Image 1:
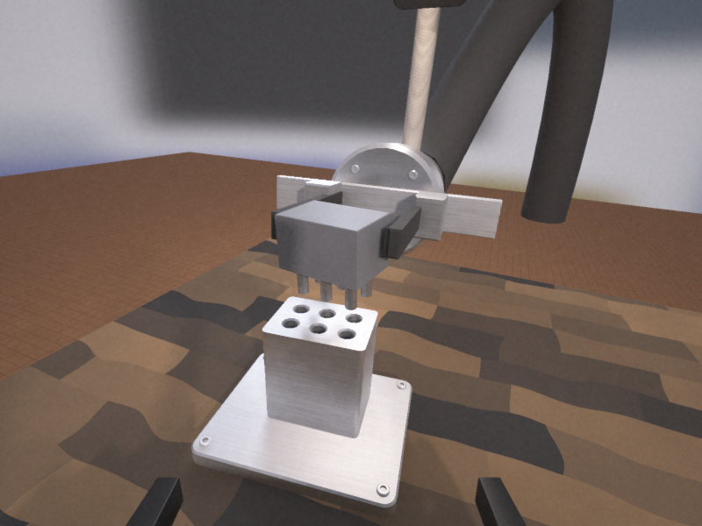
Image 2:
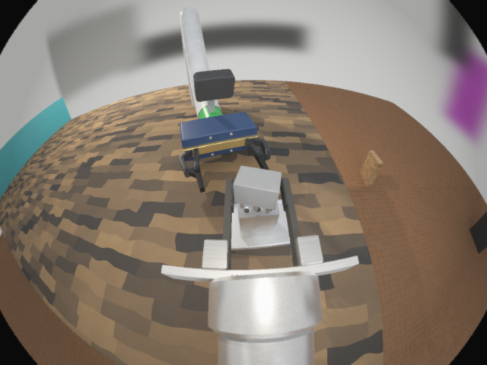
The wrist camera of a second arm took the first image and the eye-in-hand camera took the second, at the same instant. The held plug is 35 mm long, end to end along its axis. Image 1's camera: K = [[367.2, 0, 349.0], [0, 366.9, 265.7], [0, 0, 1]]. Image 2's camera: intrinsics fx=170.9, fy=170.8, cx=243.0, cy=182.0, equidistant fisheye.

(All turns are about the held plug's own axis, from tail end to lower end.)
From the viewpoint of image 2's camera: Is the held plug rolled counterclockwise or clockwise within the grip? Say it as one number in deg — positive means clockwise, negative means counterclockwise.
+14
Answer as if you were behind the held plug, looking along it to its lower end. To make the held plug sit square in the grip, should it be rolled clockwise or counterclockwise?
counterclockwise
